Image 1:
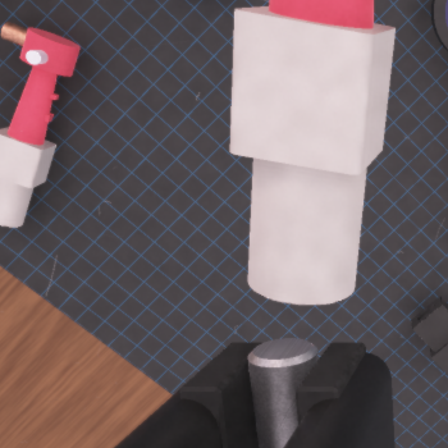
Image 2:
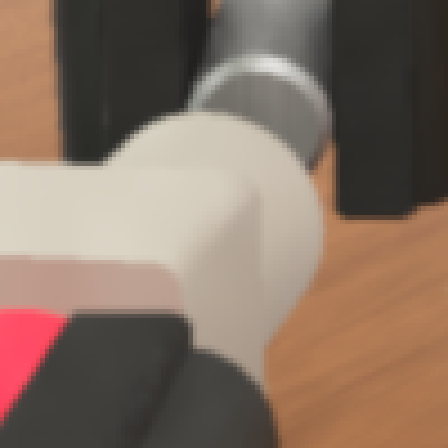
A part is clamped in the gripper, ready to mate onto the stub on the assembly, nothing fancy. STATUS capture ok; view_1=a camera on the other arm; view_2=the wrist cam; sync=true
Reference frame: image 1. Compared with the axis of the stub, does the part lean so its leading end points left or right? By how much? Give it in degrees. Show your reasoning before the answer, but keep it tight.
Leading end at (302, 285)
30 mm back along its center line: (317, 83)
If it were straight, that would be at (281, 78)
The difference has a component of 34.2 px right
At about 7.53 px/mm, that's 34.2 / 7.53 = 4.5 mm
Its back end leans asin(4.5 / 30) = 9° that way, so its leading end points left
Answer: 9 degrees left
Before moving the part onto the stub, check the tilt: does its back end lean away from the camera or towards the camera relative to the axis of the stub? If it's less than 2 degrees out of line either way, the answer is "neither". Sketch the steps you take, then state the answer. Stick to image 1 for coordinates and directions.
If it were straight, the part would be seen about 73° from end-on
It's seen about 67° from end-on
Its back end leans 73 - 67 = 6° towards the camera, so its leading end points away from the camera
Answer: Towards
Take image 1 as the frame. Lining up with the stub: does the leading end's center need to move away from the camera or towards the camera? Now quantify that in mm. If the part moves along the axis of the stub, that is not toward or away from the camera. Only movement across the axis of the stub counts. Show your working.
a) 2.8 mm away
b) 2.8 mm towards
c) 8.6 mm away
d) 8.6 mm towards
Image 1: leading end at (302, 285), stub at (282, 348)
Image 2: leading end at (211, 223), stub at (258, 128)
Let g be the gap along the axis, d the offset away from image 1's camera, and s the offset to the right in image 1
s ≈ 3.8 mm
In image 1 it looks 9.2 mm out along the axis: 0.93 g + 0.37 d - 0.01 s = 9.2
In image 2 it looks 6.8 mm out along the axis: 0.31 g + 0.82 d + 0.47 s = 6.8
Solving: g = 8.8 mm, d = 2.8 mm
Answer: b
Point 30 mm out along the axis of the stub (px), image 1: (260, 146)
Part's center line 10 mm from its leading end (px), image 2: (171, 268)
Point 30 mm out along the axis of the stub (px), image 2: (227, 282)
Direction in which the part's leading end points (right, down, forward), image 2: [0.12, -0.27, 0.96]
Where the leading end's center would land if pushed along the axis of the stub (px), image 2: (220, 181)
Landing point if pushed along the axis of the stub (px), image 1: (307, 338)
